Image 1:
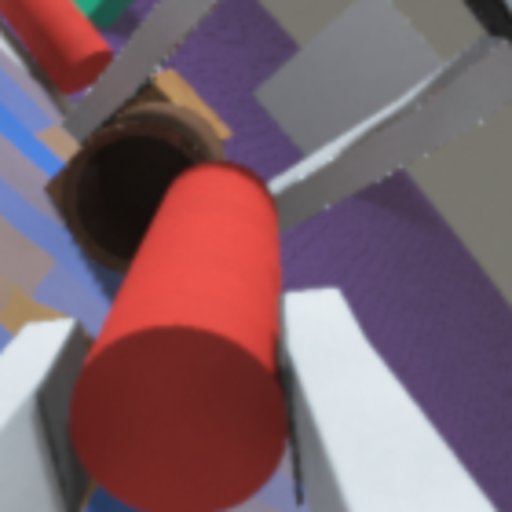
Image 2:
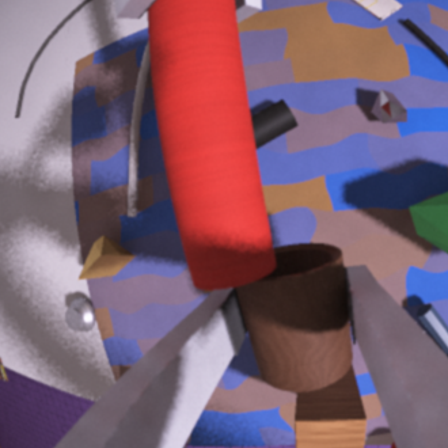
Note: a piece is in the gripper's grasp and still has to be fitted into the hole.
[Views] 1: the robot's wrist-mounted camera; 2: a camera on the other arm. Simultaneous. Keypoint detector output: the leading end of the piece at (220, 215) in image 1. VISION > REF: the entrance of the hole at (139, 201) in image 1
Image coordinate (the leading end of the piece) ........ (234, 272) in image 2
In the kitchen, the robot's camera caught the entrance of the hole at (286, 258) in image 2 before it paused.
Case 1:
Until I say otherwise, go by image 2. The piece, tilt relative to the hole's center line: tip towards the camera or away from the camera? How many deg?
0.0°
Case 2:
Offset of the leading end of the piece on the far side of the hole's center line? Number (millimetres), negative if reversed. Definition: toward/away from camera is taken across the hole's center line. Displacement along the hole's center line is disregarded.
-10.1
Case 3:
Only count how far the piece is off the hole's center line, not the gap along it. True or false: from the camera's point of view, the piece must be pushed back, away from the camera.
True
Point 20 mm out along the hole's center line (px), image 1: (127, 219)
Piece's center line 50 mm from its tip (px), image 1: (208, 271)
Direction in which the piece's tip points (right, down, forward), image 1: [0.05, -0.42, 0.90]
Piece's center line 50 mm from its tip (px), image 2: (206, 136)
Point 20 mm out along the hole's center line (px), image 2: (278, 209)
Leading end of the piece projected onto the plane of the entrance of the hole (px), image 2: (235, 277)
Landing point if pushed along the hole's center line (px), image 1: (220, 214)
